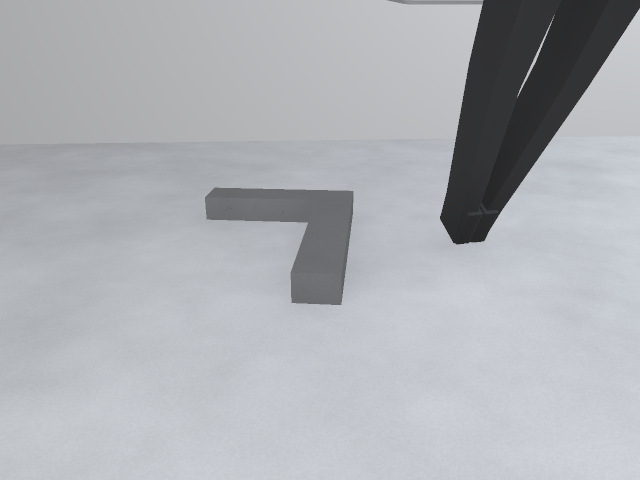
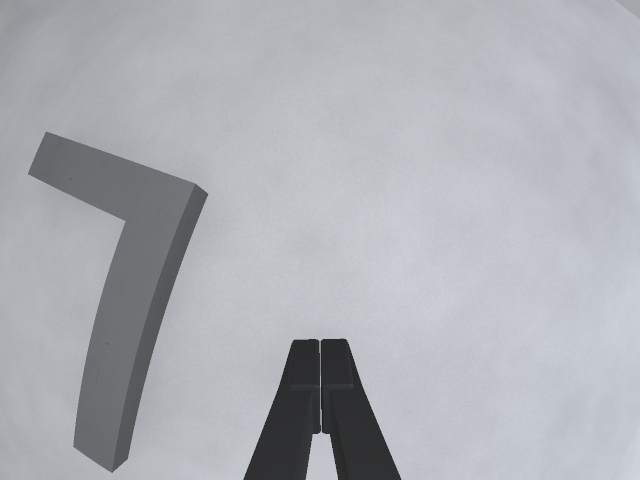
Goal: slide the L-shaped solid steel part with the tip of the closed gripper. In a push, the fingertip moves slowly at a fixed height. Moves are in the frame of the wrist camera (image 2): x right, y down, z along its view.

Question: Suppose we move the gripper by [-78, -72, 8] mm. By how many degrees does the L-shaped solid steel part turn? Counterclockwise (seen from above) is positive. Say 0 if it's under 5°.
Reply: 37

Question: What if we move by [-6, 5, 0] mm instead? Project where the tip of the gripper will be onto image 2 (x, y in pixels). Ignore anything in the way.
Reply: [299, 379]

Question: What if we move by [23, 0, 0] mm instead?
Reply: [397, 361]

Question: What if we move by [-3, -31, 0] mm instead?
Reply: [310, 259]
